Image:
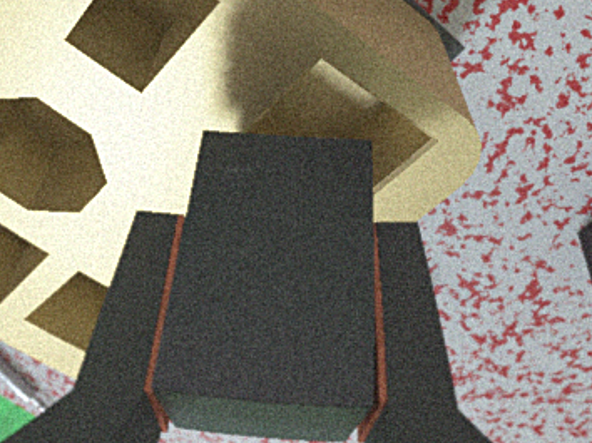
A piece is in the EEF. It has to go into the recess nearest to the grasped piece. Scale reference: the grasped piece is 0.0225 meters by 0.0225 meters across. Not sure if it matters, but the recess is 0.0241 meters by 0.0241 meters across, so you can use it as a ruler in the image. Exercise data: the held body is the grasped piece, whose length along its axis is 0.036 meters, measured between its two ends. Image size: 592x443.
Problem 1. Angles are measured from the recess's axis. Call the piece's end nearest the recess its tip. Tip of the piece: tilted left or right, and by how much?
Right by 3°
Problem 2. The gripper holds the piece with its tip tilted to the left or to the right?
The tip is tilted to the right.
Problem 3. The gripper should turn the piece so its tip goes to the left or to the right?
So the tip goes to the left.
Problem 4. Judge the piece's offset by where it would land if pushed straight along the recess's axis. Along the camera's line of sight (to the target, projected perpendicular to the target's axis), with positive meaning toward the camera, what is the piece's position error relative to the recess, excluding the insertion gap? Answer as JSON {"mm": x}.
{"mm": 3}
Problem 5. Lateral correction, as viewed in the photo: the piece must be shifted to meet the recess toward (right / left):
Right
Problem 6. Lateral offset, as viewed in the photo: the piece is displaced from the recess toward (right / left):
Left
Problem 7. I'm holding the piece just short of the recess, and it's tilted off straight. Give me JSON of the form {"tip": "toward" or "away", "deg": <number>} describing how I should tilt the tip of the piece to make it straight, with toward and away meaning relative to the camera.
{"tip": "away", "deg": 14}
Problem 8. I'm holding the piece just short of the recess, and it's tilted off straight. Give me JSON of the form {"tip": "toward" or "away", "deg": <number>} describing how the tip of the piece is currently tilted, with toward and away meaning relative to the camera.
{"tip": "toward", "deg": 14}
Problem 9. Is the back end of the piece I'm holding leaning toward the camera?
No.
